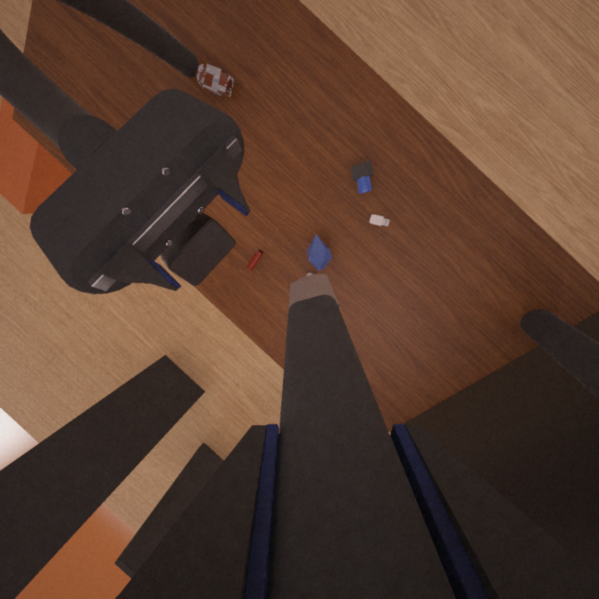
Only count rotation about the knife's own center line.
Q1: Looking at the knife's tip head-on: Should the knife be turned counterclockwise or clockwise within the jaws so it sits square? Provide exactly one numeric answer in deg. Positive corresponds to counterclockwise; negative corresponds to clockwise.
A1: 16
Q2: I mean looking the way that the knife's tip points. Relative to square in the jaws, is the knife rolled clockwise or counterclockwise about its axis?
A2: Counterclockwise
